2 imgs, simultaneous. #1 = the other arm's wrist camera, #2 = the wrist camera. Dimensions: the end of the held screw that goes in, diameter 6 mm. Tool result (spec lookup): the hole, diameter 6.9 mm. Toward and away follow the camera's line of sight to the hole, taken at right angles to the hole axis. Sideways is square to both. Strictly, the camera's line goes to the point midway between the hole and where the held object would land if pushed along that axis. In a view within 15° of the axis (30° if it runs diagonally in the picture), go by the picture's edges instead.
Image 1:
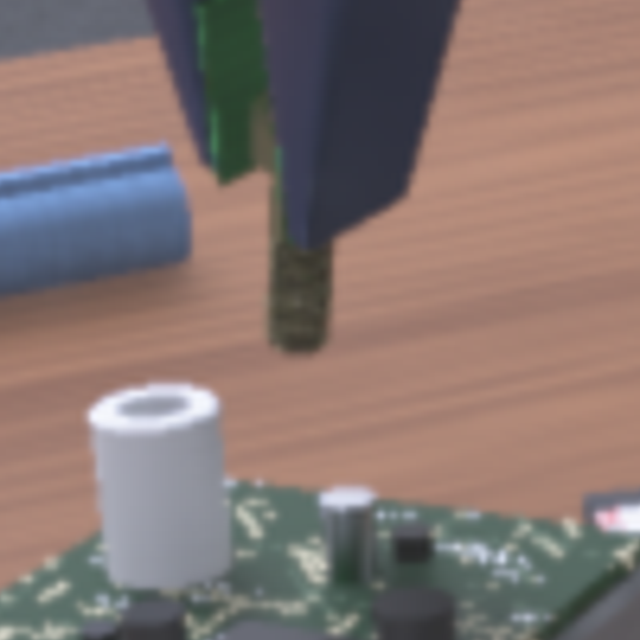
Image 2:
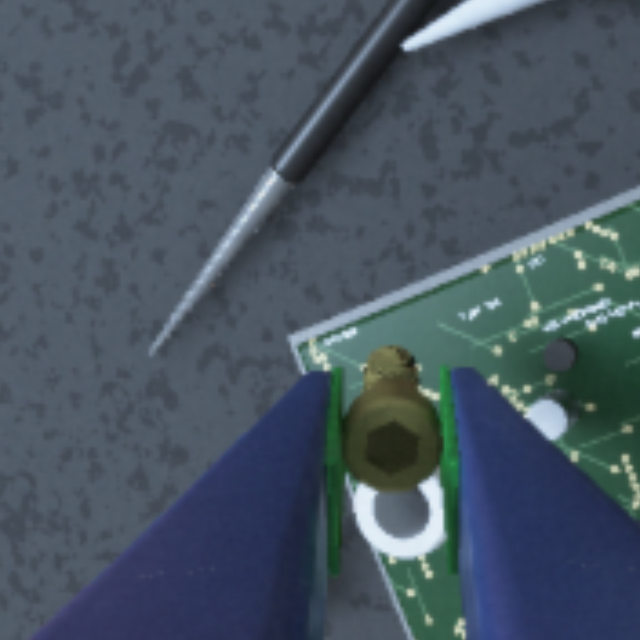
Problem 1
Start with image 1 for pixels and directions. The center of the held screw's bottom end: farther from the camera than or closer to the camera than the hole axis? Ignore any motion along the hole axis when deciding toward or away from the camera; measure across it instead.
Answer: farther
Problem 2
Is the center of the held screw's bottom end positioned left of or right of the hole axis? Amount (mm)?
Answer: right, 13 mm
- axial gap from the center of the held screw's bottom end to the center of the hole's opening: 2 mm
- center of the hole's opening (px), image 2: (401, 510)
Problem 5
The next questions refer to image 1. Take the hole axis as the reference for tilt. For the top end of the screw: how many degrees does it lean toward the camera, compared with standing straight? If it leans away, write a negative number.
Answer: +22°
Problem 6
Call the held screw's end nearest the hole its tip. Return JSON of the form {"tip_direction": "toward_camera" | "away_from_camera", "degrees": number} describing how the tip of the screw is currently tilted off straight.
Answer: {"tip_direction": "away_from_camera", "degrees": 22}
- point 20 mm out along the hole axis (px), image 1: (132, 186)
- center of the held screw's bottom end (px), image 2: (391, 370)
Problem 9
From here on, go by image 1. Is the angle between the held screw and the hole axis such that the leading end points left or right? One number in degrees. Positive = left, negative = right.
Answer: 5
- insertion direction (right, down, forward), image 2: [0.38, 0.01, 0.93]
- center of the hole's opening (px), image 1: (154, 406)
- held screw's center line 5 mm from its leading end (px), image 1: (299, 293)
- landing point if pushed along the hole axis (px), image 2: (398, 367)
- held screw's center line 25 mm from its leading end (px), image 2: (392, 447)
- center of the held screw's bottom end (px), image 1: (297, 337)
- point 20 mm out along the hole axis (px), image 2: (330, 557)
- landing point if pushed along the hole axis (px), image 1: (299, 361)
